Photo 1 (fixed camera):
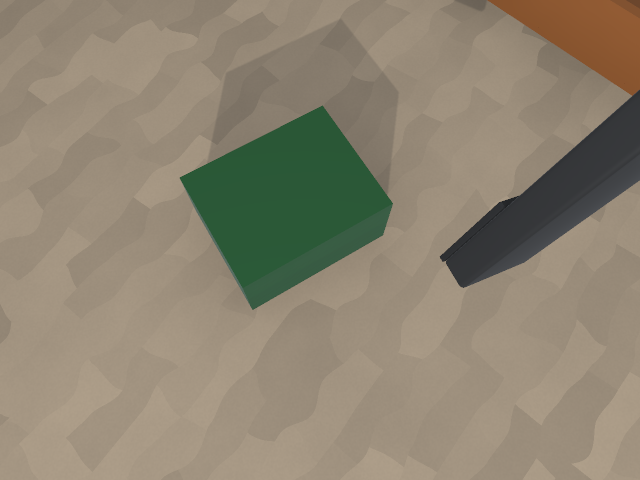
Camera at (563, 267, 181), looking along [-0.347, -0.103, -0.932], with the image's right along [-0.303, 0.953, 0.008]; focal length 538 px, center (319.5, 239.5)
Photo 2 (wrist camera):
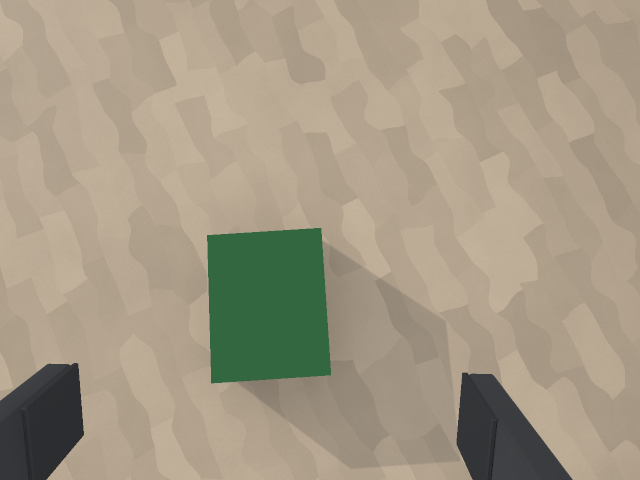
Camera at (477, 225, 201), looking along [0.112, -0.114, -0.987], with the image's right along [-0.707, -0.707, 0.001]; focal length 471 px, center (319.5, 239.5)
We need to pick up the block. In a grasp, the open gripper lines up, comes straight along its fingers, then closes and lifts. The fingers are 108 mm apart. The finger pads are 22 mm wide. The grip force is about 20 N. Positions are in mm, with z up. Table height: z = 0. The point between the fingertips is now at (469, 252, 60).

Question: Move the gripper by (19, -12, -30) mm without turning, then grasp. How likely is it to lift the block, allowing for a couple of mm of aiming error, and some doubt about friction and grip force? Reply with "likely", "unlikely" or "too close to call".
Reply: too close to call

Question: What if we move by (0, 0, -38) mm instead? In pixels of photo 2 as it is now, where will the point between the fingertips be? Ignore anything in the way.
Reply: (280, 384)

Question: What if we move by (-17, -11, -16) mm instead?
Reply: (335, 408)

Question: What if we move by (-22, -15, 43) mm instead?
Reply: (382, 469)

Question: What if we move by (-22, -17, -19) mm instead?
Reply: (360, 406)

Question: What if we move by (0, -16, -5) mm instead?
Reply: (310, 360)

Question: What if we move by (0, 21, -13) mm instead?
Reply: (225, 446)

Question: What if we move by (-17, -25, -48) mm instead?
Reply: (358, 366)
